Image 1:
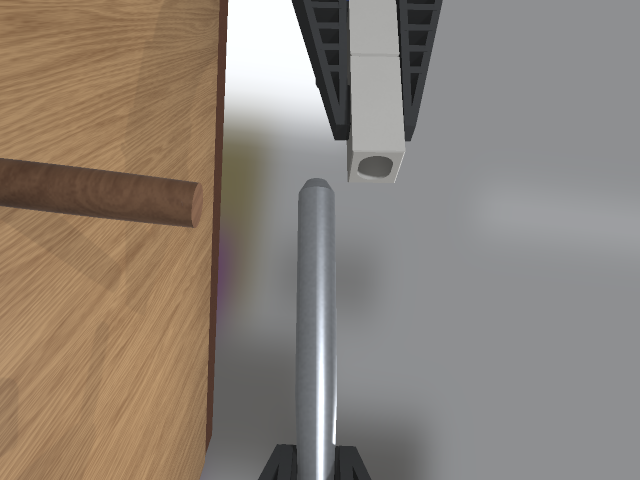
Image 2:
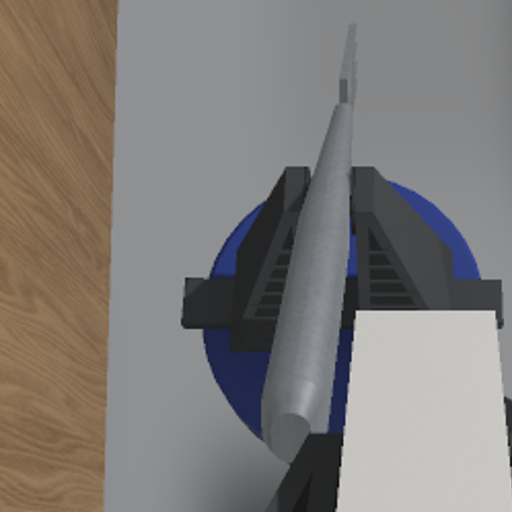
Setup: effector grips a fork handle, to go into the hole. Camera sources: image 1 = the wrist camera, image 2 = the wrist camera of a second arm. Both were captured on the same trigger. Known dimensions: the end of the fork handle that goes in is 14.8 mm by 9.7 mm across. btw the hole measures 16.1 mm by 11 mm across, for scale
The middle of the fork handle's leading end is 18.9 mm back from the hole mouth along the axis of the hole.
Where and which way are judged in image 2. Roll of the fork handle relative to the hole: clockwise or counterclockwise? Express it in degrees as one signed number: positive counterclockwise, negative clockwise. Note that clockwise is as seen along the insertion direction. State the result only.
1
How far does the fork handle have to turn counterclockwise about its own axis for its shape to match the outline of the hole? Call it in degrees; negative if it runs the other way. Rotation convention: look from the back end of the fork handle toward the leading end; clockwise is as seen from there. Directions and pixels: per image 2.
-1
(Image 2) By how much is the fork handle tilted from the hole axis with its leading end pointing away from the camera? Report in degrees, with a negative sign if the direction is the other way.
0
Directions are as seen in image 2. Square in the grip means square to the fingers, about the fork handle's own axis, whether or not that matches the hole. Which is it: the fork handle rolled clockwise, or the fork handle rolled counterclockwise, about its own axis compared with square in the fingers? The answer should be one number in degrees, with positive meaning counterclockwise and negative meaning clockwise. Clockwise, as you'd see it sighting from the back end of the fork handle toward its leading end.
0
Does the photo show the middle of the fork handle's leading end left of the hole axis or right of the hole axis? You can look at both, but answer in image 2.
left
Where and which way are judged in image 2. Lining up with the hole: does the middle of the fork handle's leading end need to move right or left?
right
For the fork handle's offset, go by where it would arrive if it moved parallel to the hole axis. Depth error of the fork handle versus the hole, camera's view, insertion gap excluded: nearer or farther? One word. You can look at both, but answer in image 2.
farther
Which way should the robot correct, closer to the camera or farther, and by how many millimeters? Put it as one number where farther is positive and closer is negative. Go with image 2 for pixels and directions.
-26 mm
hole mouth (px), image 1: (374, 168)
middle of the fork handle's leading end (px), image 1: (316, 185)
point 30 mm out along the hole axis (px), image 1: (378, 255)
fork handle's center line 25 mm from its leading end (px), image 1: (316, 273)
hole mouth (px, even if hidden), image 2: (425, 383)
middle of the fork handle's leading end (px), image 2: (291, 438)
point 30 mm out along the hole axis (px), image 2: (425, 249)
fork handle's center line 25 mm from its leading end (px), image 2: (308, 333)
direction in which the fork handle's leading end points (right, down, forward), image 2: [0.00, 0.34, -0.94]
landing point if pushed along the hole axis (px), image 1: (316, 125)
